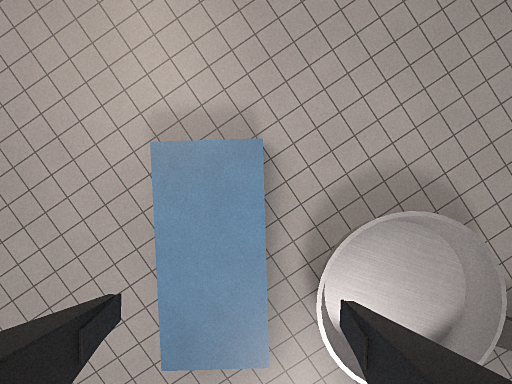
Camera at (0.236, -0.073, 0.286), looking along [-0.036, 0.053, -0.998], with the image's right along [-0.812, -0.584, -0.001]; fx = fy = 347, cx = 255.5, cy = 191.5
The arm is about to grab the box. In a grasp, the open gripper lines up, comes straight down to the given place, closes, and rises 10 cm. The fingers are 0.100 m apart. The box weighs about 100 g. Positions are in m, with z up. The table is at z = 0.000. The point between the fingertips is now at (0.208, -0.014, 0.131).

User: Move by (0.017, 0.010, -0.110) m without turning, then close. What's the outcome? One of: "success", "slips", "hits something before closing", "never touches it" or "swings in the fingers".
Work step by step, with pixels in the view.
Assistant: Open fingertips: (151, 248) and (280, 251)
Their height above the table: 0.021 m
Way in: clear.
The fingers overlap it by 0.007 m from their tips.
Width at the pads: 0.083 m
Once gripped, the pads press on it head-on.
Weight: about 100 g
Center of mass: (213, 252), 0.004 m horizontally from the middle of where it's gripped
The pads can hold that.
Answer: success
